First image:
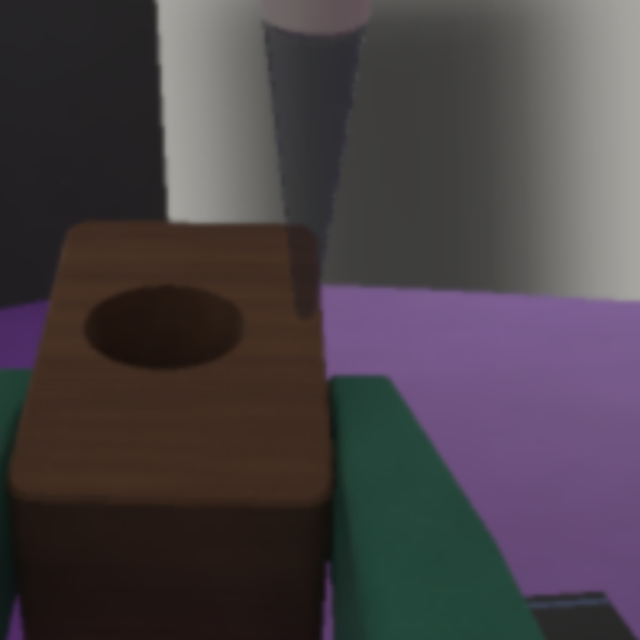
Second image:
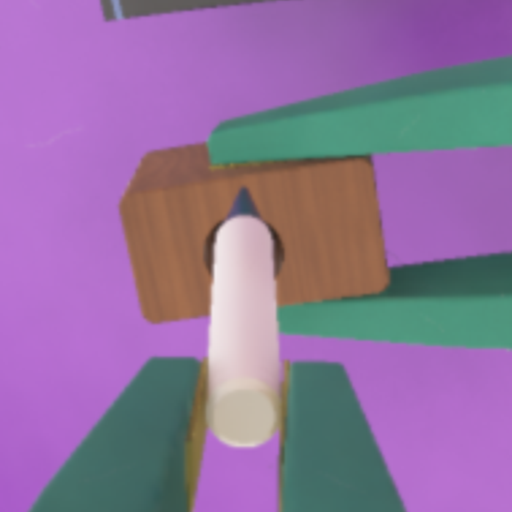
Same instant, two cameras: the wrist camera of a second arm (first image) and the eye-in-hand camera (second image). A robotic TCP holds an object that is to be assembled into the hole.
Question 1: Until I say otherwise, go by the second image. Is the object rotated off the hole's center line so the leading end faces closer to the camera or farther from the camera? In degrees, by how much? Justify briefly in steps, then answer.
Leading end at [244, 190]
50 mm back along its center line: [243, 282]
If it were straight, that would be at [225, 283]
The difference has a component of 4.1 px closer to the camera
At about 6.17 px/mm, that's 4.1 / 6.17 = 0.7 mm
Its back end leans asin(0.7 / 50) = 1° that way, so its leading end points farther from the camera
Final answer: 1° farther
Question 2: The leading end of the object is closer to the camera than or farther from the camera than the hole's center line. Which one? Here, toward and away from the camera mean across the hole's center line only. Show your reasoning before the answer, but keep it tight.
The second image: leading end at [244, 190], hole at [243, 254]
The first image: leading end at [304, 315], hole at [164, 325]
Let g be the gap along the axis, d the offset away from the second image's camera, and s the offset to the right in the second image
s ≈ -2.1 mm
In the second image it looks -11.9 mm out along the axis: 0.34 g + 0.94 d + 0.01 s = -11.9
In the first image it looks 0.8 mm out along the axis: 0.85 g + 0.21 d - 0.48 s = 0.8
Solving: g = 3.2 mm, d = -13.8 mm
Final answer: closer
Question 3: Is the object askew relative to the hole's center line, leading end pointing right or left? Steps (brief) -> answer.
Leading end at [244, 190]
50 mm back along its center line: [243, 282]
If it were straight, that would be at [225, 283]
The difference has a component of 17.9 px right
At about 6.57 px/mm, that's 17.9 / 6.57 = 2.7 mm
Its back end leans asin(2.7 / 50) = 3° that way, so its leading end points left
Final answer: left
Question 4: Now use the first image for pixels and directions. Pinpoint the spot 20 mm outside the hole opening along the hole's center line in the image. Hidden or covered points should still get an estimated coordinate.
[161, 139]
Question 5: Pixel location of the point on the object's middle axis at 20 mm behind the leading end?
[311, 128]
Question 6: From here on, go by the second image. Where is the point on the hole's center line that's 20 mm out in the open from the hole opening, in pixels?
[237, 290]
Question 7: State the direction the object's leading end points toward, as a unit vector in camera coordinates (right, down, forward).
[-0.06, -0.42, 0.90]
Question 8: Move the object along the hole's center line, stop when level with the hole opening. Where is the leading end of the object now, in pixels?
[245, 185]
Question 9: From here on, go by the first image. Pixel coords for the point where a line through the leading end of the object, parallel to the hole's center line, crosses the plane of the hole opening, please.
[303, 342]
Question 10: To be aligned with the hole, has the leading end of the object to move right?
no
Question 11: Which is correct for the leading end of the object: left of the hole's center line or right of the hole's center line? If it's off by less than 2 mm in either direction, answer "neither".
right
